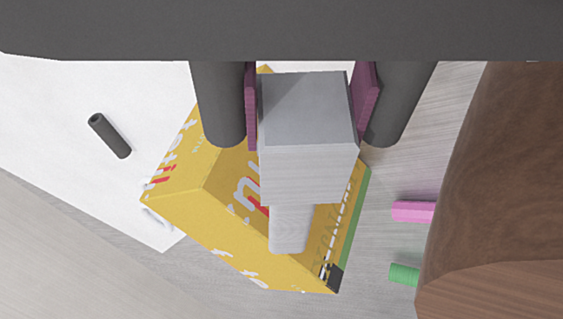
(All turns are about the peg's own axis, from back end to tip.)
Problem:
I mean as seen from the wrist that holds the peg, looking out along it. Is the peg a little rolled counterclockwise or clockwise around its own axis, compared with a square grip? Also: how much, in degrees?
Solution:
3° counterclockwise
